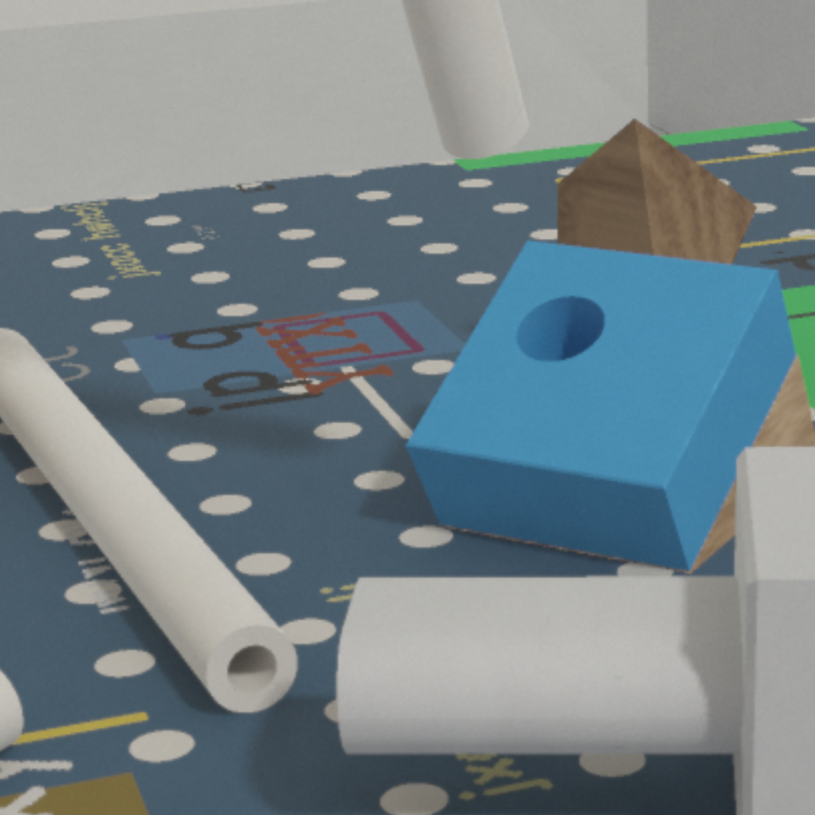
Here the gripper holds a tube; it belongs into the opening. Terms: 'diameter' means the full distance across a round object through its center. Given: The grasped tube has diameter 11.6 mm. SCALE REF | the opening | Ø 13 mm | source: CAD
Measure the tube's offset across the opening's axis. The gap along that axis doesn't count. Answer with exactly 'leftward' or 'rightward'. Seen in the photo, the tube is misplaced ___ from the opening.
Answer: leftward
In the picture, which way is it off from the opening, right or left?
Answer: left
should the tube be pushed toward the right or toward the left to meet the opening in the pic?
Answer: toward the right
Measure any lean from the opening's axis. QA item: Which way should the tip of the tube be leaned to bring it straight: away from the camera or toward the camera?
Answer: The tip should be leaned 4° away from the camera.
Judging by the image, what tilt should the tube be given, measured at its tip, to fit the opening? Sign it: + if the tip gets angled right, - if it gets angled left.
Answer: 3°
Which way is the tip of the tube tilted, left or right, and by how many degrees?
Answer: Left, 3 degrees
